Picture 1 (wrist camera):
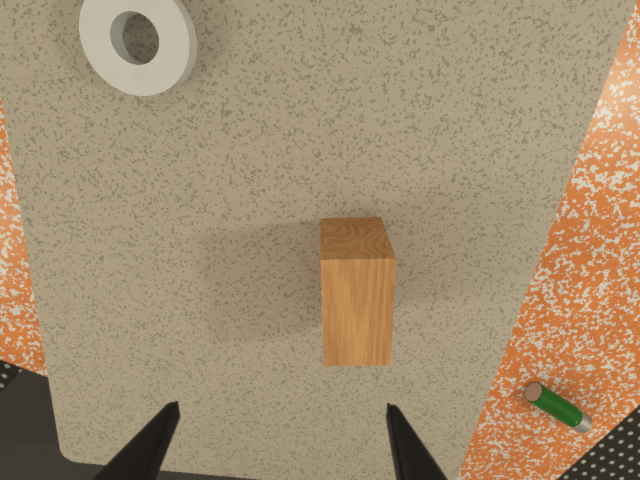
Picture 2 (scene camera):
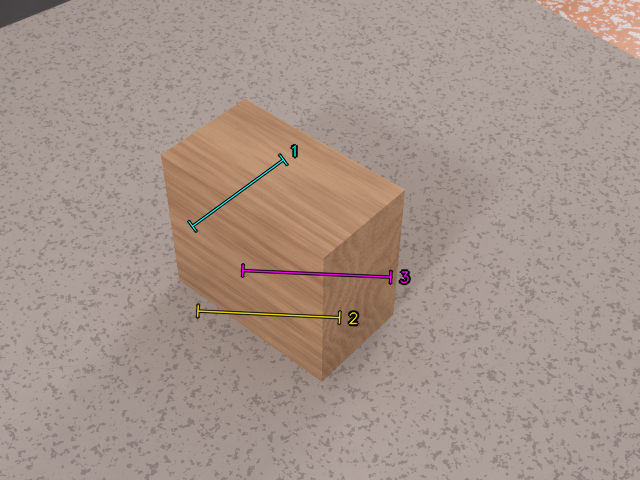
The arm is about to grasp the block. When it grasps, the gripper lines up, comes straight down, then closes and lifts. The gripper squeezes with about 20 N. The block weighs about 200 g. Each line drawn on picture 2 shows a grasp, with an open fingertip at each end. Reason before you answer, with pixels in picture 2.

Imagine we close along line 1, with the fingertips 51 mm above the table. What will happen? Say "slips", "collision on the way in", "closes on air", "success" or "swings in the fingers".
Open fingertips: (192, 226) and (283, 159)
Way in: clear.
The fingers overlap it by 26 mm from their tips.
Width at the pads: 48 mm
Once gripped, the pads press on it head-on.
Weight: about 200 g
Center of mass: (282, 238), 25 mm horizontally from the middle of where it's gripped
The pads can hold that.
Answer: success
